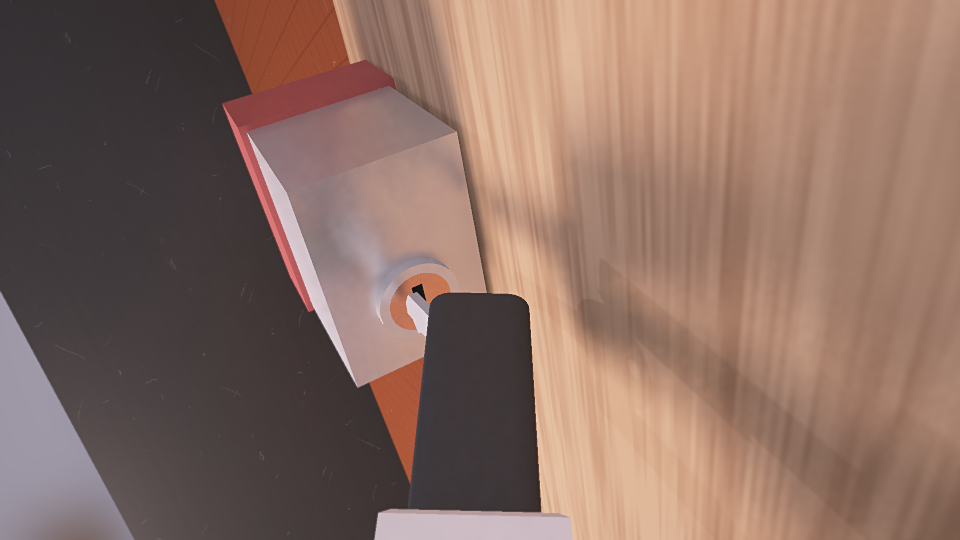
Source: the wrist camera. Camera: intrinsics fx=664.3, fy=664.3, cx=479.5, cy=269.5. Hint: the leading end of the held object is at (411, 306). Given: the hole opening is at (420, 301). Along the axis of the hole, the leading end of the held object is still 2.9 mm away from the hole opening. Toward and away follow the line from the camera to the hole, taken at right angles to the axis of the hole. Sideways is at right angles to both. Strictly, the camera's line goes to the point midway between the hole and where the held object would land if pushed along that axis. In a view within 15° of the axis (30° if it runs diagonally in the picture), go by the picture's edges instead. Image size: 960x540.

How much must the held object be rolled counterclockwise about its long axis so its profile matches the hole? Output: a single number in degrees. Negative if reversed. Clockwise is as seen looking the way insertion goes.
6

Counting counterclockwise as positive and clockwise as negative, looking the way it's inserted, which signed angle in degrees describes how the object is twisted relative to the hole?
-6°

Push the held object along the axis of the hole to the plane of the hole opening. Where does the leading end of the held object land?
(406, 299)

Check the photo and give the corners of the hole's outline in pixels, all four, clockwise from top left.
(411, 287), (421, 283), (430, 315), (419, 320)

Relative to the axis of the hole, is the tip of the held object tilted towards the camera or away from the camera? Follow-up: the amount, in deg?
9° away

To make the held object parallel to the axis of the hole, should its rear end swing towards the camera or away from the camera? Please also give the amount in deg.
9° away

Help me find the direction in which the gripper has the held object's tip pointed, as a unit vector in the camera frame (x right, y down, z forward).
[-0.43, -0.32, 0.84]

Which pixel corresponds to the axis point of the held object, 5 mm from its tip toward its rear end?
(419, 315)

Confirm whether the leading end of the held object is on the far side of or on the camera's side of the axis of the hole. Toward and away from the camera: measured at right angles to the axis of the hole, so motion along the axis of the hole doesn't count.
camera's side

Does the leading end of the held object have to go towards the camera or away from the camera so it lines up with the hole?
away

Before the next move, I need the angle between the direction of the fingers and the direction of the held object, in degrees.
32

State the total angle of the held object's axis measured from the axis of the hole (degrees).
9

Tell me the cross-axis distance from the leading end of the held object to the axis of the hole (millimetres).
4
